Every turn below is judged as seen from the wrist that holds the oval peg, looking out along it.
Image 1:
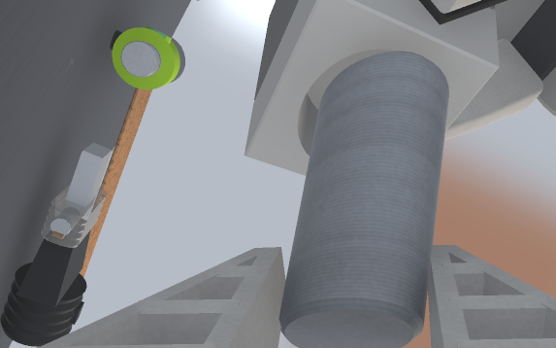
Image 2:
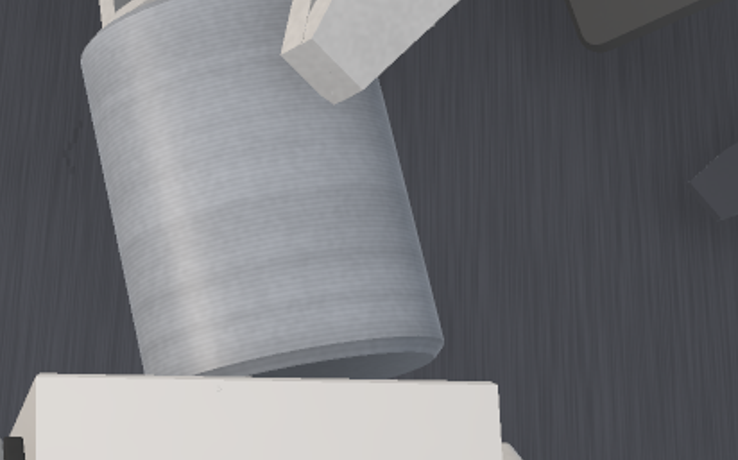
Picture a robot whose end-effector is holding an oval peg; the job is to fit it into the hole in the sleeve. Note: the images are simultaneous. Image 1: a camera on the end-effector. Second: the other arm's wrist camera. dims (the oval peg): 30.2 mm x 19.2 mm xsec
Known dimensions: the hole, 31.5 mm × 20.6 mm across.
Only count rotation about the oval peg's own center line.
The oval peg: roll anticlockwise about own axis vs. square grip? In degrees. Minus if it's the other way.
-26

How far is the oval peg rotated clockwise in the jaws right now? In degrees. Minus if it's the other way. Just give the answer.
+26
